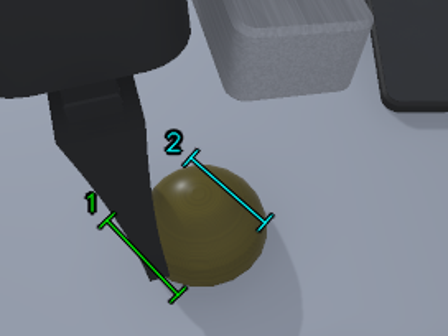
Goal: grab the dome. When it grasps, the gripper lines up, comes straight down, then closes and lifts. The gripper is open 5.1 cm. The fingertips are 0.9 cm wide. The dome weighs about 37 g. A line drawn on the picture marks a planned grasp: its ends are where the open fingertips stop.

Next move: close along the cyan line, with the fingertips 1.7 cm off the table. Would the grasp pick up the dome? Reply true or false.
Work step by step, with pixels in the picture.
Open fingertips: [190, 157] and [265, 222]
Way in: clear.
The fingers overlap it by 1.1 cm from their tips.
They meet a corner or a slope.
That's too steep for friction to hold.
Answer: false
